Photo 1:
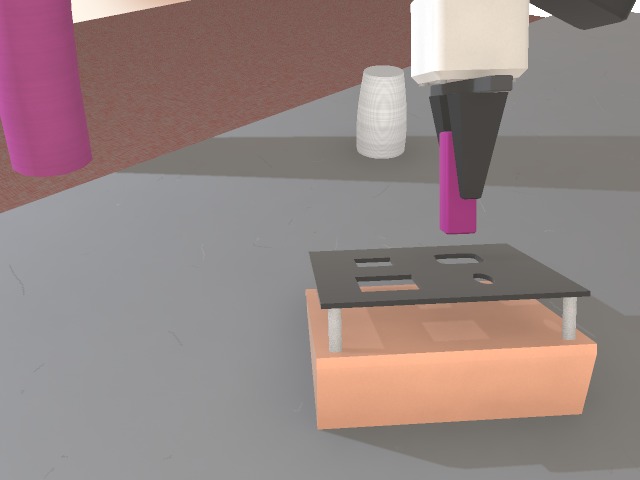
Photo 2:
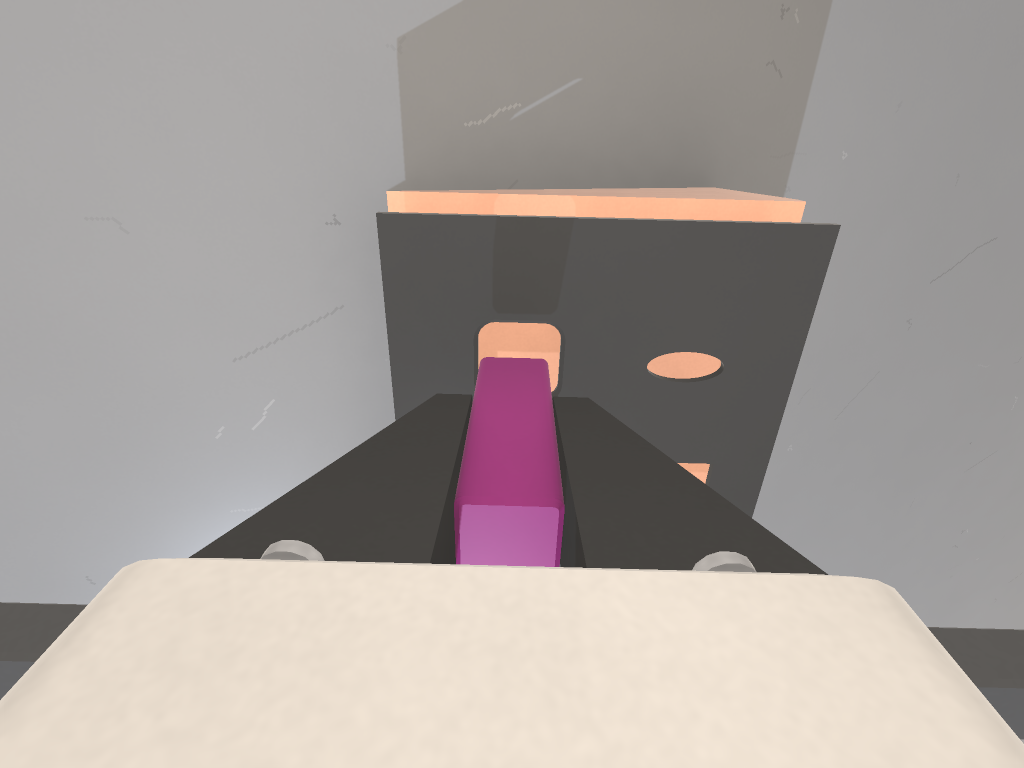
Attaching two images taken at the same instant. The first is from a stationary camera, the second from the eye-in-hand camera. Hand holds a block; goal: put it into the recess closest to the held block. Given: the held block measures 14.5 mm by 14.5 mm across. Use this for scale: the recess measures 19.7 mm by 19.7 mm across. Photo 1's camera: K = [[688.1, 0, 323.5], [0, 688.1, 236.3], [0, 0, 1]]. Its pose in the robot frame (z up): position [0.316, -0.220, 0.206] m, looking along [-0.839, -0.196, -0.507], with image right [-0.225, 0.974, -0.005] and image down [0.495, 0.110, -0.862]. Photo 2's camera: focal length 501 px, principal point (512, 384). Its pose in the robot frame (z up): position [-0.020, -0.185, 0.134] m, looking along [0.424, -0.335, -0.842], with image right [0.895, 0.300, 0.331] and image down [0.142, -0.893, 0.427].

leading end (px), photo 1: (457, 231)
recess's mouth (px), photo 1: (458, 258)
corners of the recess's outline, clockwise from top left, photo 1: (433, 255), (472, 253), (484, 262), (442, 263)
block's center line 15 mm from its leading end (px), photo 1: (457, 200)
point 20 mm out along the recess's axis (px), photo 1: (458, 216)
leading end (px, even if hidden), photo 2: (513, 386)
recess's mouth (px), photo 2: (518, 363)
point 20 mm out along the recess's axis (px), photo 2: (518, 402)
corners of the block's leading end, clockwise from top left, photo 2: (483, 358), (544, 360), (541, 413), (483, 411)
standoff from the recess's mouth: 13 mm
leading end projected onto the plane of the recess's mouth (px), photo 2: (514, 363)
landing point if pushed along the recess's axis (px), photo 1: (457, 257)
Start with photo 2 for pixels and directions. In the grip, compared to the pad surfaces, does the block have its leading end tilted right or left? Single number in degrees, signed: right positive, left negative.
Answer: 0
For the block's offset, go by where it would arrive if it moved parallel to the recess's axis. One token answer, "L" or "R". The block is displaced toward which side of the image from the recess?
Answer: L
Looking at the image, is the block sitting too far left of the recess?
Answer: Yes
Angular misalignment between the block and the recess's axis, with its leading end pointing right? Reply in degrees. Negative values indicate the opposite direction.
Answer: 0
